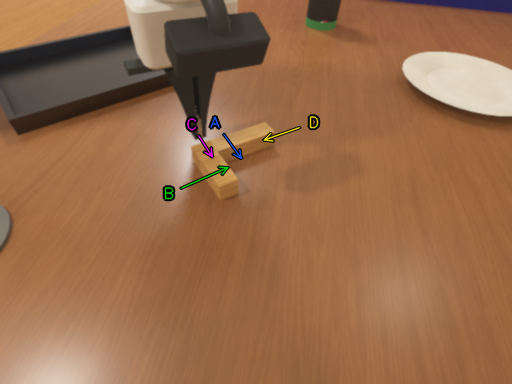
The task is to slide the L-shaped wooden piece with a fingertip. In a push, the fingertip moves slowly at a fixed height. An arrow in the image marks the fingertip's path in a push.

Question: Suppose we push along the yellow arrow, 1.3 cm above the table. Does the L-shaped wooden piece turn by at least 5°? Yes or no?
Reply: No
